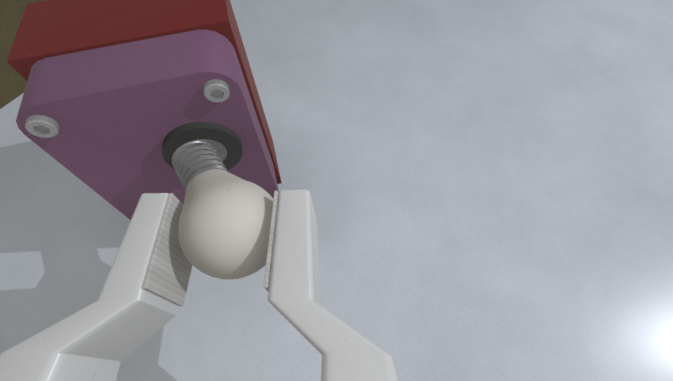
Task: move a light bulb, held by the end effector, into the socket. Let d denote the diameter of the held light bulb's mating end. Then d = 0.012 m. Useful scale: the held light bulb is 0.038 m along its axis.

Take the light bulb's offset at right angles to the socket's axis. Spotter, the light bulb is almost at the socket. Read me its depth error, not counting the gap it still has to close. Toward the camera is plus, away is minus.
+1.6 mm
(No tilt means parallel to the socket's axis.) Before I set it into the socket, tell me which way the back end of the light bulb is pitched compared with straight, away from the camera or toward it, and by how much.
Toward the camera by 6.7°
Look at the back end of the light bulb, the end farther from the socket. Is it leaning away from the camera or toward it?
Toward it
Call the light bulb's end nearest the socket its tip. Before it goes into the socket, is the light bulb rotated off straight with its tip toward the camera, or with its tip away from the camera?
It's rotated with its tip away from the camera.
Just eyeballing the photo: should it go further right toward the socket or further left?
It should go further right.
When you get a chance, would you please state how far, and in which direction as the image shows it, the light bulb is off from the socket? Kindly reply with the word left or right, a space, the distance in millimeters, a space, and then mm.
left 2.8 mm
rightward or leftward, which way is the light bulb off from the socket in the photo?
leftward
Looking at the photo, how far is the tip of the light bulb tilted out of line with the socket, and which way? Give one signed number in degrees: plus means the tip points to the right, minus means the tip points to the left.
-17.4°
